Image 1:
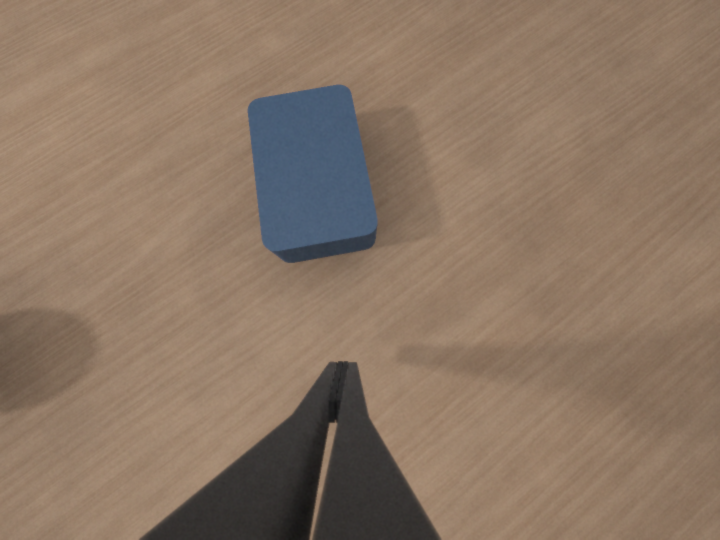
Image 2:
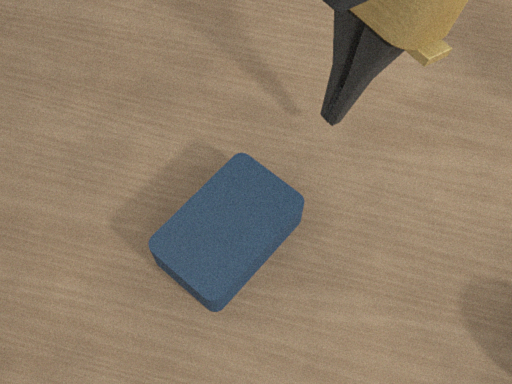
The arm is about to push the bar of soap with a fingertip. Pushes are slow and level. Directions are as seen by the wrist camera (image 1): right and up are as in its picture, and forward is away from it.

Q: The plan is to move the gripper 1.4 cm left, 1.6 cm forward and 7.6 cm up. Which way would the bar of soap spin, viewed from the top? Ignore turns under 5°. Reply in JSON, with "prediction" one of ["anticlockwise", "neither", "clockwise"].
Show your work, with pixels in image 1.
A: The push goes from [343, 369] to [318, 209].
In image 1, it goes mostly up.
The center of mass is at [314, 176]. Projected to the push's height, it's at [310, 167].
The push's line passes through the center of mass.
Pushing up, through the center of mass, slides it with almost no turn.
Answer: {"prediction": "neither"}
